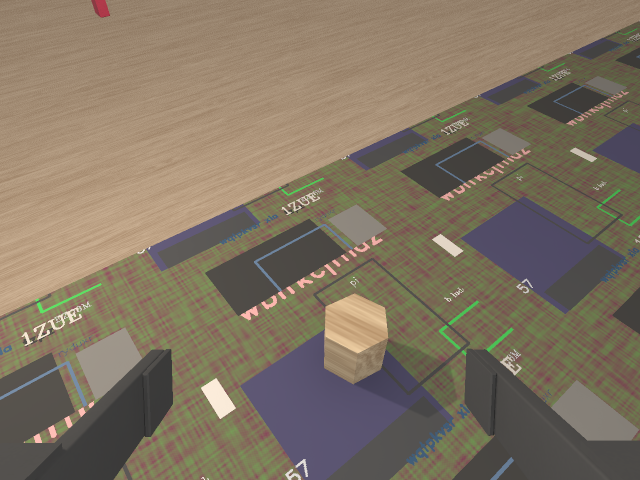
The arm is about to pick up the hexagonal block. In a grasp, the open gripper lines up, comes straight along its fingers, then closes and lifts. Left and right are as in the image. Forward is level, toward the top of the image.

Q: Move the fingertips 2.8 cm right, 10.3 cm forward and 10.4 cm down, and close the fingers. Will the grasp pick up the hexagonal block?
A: Yes

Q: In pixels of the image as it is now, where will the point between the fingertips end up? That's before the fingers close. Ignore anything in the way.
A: (358, 308)

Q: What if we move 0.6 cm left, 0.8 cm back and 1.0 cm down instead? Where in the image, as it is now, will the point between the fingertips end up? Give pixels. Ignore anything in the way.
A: (302, 409)

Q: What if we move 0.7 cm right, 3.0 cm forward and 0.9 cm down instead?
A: (335, 319)
